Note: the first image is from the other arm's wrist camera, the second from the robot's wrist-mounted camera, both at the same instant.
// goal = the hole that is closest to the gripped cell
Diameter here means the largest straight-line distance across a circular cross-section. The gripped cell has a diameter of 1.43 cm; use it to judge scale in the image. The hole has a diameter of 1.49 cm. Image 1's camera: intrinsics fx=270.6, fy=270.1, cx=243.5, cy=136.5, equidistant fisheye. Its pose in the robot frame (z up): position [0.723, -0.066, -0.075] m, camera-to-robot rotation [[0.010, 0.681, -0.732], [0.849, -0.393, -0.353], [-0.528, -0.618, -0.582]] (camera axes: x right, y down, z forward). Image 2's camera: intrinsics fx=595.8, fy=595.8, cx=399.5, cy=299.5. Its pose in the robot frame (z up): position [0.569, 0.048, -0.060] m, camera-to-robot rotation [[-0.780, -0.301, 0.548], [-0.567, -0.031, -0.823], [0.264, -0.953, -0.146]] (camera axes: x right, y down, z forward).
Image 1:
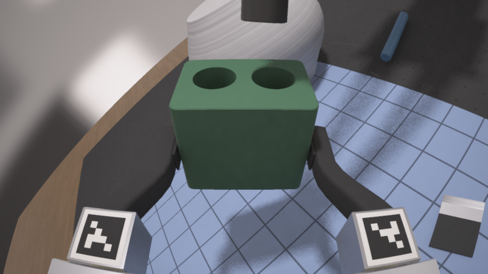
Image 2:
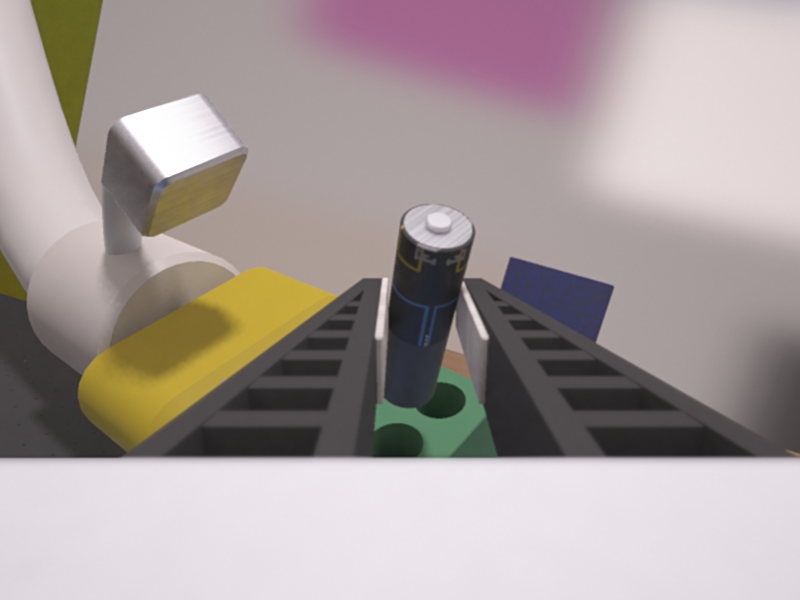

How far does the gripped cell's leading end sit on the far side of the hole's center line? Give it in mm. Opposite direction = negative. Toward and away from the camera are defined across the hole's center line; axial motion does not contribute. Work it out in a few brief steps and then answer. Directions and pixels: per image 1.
Image 1: tip at (263, 21), hole at (273, 77)
Image 2: tip at (406, 385), hole at (395, 443)
Let g be the gap along the axis, d the offset away from image 1's camera, and s the offset to the right in image 1
s ≈ -4.0 mm
In image 1 it looks 17.3 mm out along the axis: 0.87 g + 0.5 d + 0.01 s = 17.3
In image 2 it looks 13.6 mm out along the axis: 0.68 g - 0.56 d - 0.47 s = 13.6
Solving: g = 18.8 mm, d = 1.9 mm
Answer: 1.9
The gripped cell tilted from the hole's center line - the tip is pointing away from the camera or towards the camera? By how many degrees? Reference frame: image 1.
16° towards
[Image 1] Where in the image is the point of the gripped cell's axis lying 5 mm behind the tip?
(264, 5)
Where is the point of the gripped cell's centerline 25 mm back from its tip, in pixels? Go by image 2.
(420, 316)
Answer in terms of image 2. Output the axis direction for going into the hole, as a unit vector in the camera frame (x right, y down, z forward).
[0.07, 0.83, 0.56]
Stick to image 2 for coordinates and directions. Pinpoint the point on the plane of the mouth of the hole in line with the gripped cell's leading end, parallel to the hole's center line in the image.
(411, 438)
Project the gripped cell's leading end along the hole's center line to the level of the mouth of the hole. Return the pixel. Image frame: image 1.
(261, 73)
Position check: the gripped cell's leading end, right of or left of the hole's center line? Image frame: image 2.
Right
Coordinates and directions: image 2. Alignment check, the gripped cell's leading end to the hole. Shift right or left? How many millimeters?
4.3 mm left
